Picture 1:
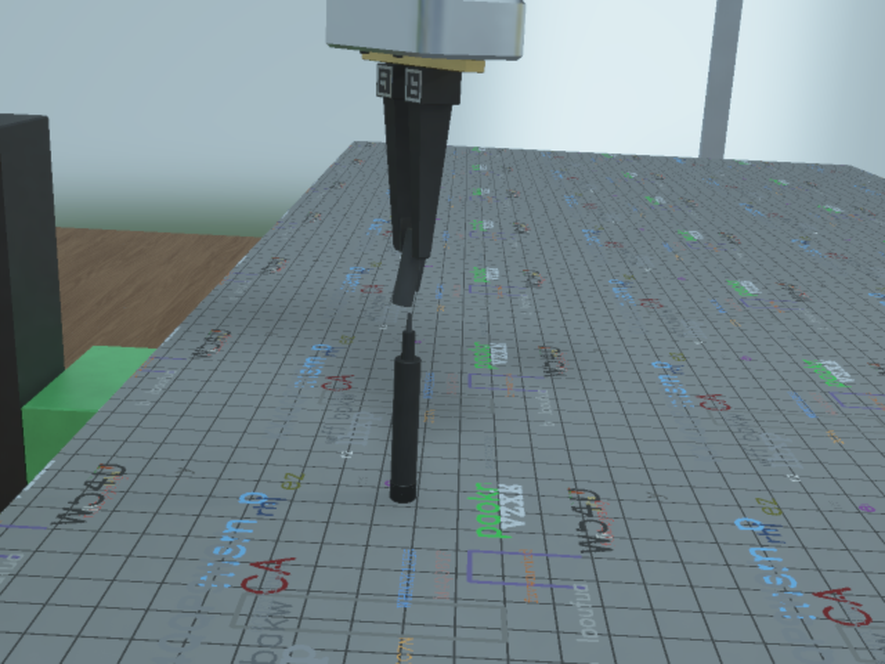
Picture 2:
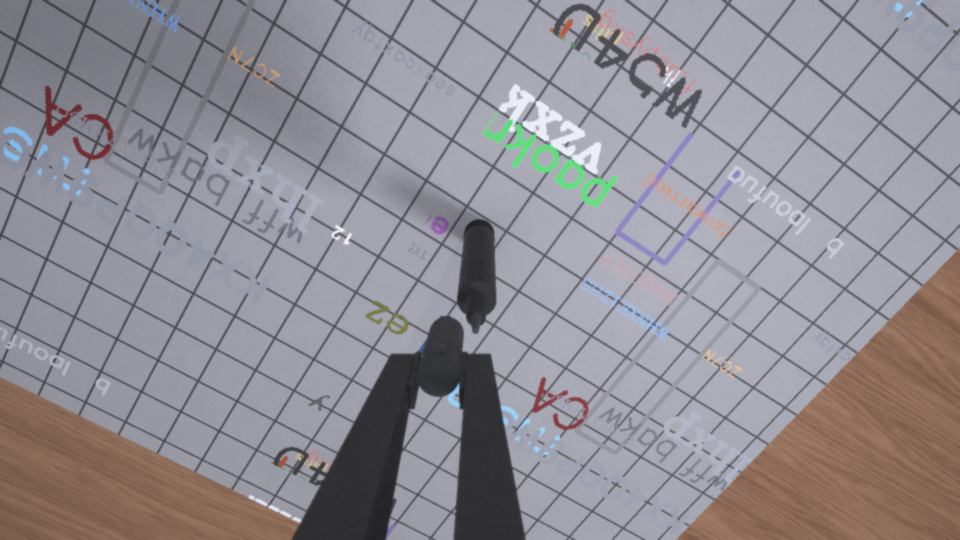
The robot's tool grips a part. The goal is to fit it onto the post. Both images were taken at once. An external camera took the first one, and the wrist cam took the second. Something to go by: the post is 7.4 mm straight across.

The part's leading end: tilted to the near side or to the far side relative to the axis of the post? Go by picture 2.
Far side
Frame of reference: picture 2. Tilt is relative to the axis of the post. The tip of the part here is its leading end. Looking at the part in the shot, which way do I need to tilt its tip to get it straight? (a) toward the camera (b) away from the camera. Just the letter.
a
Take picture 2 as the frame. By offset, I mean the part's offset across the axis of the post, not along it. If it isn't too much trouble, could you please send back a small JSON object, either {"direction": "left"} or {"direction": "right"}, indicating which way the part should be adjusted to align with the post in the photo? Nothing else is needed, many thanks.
{"direction": "right"}
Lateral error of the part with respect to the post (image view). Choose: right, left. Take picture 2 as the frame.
Left
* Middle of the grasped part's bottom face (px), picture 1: (401, 304)
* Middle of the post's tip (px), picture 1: (409, 313)
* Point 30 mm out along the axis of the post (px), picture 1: (411, 257)
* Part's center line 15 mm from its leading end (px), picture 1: (407, 277)
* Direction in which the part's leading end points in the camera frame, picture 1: [-0.21, 0.96, 0.20]
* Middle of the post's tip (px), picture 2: (475, 330)
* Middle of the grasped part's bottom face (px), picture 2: (446, 333)
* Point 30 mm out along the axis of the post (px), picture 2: (473, 378)
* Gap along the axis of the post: 2.4 mm
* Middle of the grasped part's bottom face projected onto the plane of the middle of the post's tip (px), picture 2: (447, 329)
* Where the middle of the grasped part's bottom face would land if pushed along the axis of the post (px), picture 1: (401, 308)
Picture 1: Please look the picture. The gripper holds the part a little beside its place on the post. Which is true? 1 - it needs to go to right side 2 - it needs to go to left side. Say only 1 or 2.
1
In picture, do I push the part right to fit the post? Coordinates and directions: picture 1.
Yes
